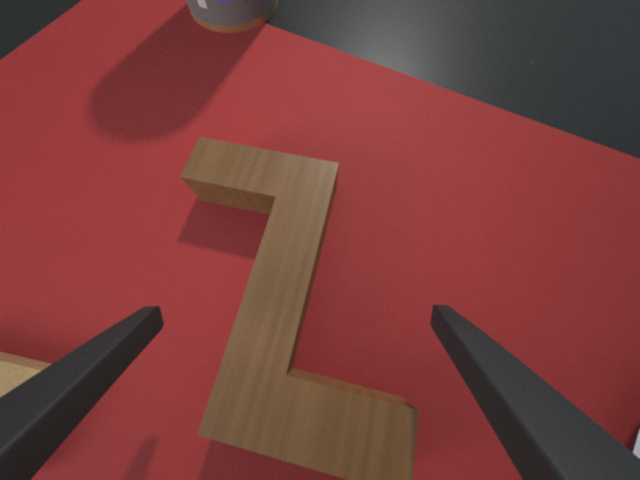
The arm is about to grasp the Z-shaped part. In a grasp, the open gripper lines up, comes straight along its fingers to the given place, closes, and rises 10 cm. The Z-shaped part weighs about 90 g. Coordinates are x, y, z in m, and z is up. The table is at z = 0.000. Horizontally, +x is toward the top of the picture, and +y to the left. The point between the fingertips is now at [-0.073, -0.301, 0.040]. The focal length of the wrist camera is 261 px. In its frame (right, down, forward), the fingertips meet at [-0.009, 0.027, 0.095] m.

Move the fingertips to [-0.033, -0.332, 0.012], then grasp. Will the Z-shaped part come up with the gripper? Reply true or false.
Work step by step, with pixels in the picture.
Open fingertips: [269, 239] and [459, 238]
Their height above the table: 0.012 m
Way in: a finger hits the Z-shaped part at [261, 262].
Answer: false

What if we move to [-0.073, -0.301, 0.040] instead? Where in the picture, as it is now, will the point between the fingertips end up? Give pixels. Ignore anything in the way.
[295, 314]

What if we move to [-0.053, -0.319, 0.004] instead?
[338, 281]

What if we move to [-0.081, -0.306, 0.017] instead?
[311, 338]

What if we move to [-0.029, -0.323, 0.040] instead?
[350, 207]

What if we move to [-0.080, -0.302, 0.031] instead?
[301, 334]
